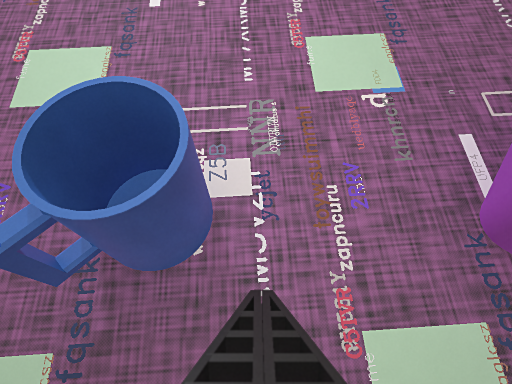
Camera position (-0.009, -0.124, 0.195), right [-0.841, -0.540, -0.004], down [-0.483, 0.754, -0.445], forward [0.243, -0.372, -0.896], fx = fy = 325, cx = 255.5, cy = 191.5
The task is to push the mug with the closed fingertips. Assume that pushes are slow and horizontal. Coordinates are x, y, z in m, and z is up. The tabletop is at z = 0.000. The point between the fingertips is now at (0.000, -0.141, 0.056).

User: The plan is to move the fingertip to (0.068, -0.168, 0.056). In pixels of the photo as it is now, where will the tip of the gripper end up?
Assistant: (172, 173)

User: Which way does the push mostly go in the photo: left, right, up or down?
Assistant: up

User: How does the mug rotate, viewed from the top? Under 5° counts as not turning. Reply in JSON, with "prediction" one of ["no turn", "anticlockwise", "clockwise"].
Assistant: {"prediction": "anticlockwise"}
